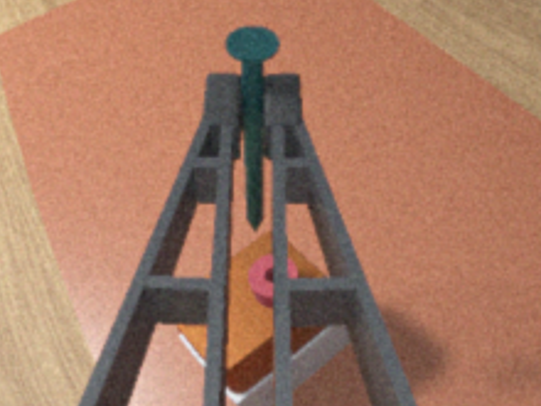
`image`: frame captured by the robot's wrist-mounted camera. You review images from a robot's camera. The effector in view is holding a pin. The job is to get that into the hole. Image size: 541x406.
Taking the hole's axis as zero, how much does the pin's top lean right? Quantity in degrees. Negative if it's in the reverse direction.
9.6
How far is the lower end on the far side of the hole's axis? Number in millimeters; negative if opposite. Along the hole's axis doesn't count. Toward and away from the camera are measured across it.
0.2
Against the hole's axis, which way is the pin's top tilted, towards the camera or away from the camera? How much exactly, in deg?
towards, 2.9 degrees
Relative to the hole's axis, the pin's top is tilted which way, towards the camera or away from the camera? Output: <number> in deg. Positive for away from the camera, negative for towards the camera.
-2.9
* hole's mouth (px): [272, 275]
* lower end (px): [255, 231]
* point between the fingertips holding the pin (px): [253, 92]
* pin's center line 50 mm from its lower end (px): [253, 130]
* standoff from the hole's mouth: 31.1 mm
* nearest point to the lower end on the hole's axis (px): [257, 231]
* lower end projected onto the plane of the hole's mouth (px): [271, 275]
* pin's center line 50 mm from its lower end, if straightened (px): [221, 131]
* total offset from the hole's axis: 0.6 mm
